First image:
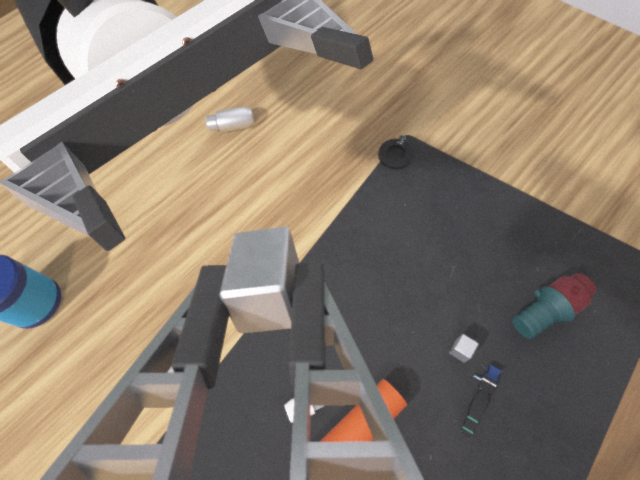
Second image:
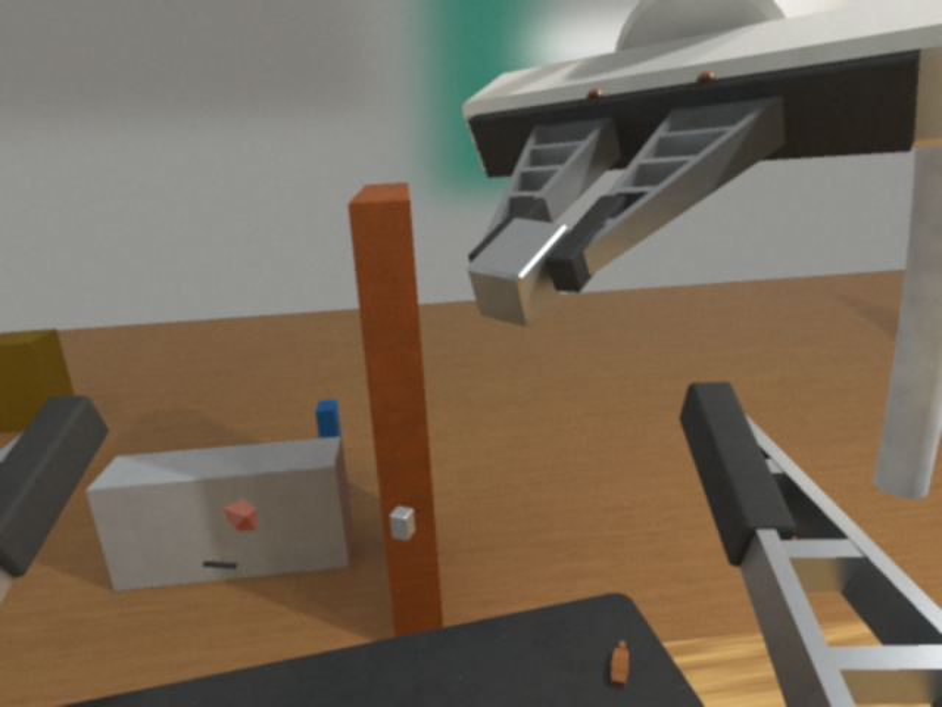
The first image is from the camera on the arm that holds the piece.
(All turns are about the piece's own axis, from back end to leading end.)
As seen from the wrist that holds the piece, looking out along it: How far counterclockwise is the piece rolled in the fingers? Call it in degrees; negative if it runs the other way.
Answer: 8

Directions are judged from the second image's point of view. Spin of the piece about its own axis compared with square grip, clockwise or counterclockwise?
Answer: clockwise

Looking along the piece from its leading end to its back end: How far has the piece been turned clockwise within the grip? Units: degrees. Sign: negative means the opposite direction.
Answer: 8
